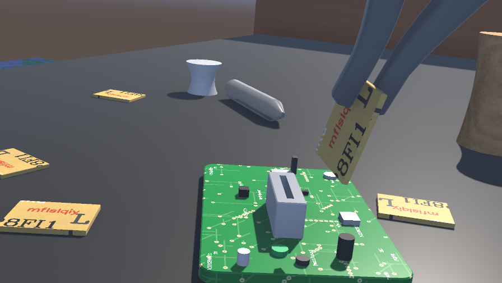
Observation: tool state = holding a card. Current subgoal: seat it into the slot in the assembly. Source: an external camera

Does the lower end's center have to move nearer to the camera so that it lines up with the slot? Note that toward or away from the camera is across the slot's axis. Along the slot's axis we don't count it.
No

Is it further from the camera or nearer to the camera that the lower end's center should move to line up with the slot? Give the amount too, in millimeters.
19 mm further

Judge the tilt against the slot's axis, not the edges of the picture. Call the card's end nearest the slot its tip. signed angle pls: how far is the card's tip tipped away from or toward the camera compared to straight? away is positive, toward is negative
+2.0°

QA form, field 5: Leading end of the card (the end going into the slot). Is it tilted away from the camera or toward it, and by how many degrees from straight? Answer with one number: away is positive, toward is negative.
2.0°

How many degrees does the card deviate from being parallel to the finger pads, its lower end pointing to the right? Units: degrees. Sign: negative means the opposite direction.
0.0

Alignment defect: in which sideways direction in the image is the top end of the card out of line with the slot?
Right

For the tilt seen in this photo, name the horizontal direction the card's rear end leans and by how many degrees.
Right, 15.0°

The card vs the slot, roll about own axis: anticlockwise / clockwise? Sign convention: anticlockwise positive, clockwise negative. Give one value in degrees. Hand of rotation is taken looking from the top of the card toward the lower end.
13.1

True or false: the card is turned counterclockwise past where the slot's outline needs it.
True

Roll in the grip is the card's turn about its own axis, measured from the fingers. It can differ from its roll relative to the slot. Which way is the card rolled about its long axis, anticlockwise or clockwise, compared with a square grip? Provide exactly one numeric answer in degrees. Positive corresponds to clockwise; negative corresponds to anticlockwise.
-13.1

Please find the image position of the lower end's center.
(330, 167)

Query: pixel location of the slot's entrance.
(286, 186)

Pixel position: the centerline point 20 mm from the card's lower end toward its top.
(353, 115)

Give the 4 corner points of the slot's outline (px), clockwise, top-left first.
(279, 175), (285, 175), (294, 198), (286, 198)

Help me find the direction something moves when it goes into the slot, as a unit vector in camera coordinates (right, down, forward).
[-0.08, 0.96, 0.28]

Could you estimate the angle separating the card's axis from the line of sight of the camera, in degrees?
71.3

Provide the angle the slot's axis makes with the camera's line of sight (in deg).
69.5

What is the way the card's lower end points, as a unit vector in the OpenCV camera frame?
[-0.33, 0.89, 0.33]

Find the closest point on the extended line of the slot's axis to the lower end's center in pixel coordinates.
(290, 147)
